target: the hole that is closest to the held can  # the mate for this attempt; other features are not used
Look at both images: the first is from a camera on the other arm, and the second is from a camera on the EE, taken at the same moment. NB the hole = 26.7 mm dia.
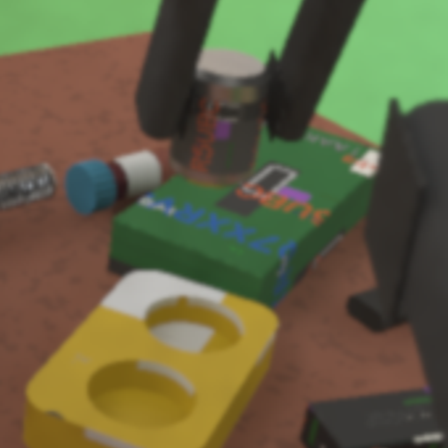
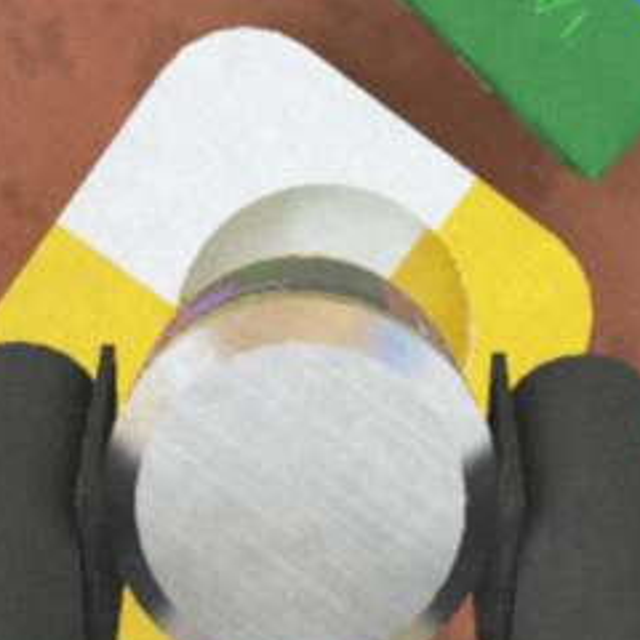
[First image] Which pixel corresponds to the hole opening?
(193, 323)

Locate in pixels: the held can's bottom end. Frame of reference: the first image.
(209, 171)

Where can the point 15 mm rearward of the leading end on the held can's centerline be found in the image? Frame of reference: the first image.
(218, 116)

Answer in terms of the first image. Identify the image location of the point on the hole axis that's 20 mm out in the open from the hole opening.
(204, 258)

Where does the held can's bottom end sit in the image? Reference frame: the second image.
(301, 411)

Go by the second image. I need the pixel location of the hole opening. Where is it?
(323, 335)

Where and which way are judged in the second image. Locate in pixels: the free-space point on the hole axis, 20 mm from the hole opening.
(325, 369)

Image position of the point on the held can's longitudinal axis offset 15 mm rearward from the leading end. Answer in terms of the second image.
(300, 454)

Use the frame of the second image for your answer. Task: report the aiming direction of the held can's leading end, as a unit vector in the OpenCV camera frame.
[0.00, -0.23, 0.97]

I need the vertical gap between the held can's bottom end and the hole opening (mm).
44.7

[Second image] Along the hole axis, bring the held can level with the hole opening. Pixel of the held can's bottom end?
(302, 324)

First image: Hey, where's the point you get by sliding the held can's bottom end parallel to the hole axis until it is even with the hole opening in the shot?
(185, 321)

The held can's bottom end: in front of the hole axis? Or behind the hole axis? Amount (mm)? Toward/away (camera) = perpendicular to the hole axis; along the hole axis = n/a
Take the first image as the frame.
0.3 mm behind

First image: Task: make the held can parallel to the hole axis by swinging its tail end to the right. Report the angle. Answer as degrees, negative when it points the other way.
0
